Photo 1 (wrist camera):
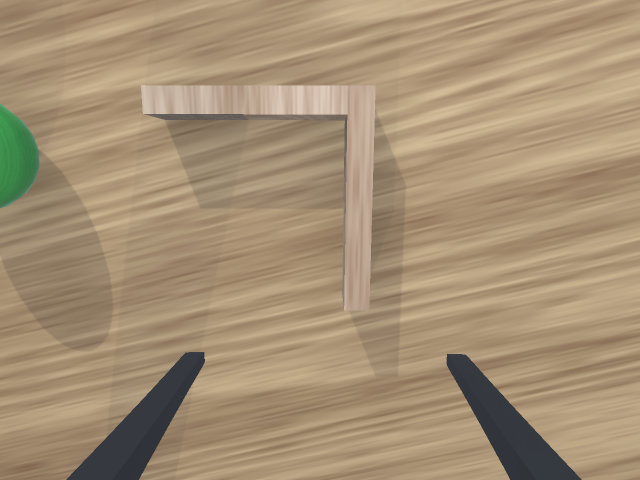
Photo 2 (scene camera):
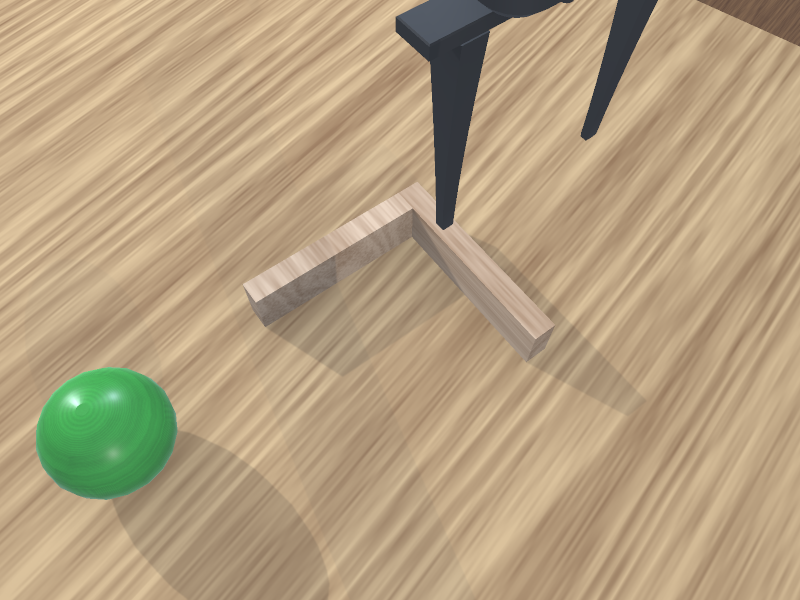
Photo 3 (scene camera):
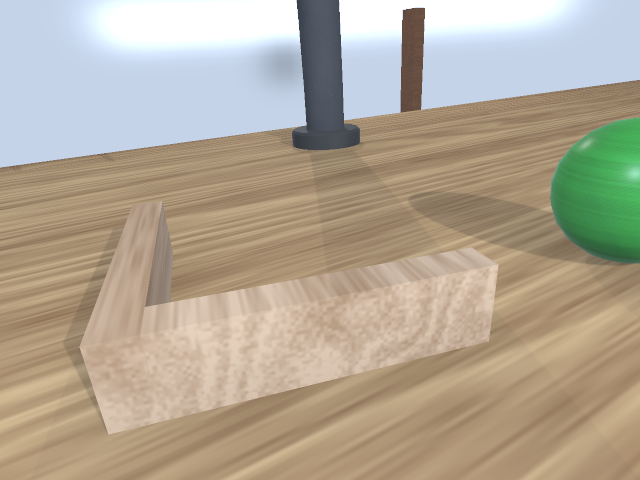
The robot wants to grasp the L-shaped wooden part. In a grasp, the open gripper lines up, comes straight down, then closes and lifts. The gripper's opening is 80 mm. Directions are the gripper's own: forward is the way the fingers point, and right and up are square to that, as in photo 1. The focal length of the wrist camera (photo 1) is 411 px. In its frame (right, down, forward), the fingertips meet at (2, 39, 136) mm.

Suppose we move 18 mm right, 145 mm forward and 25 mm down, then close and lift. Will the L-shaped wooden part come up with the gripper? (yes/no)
yes

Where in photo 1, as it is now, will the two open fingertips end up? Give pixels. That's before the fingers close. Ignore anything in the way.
(293, 293) and (409, 293)

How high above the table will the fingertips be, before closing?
17 mm
